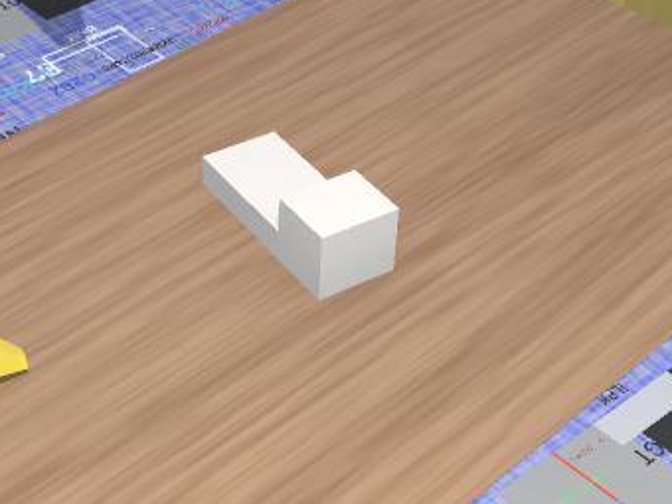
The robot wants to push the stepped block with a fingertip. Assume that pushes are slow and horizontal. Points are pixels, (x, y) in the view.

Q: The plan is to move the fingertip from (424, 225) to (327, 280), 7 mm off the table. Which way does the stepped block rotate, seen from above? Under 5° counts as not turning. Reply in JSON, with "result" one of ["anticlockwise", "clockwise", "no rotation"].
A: {"result": "clockwise"}
